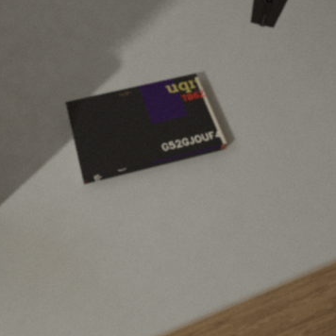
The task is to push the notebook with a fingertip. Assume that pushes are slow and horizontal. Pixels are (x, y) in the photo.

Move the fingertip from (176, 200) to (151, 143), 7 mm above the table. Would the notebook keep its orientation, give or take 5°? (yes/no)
yes
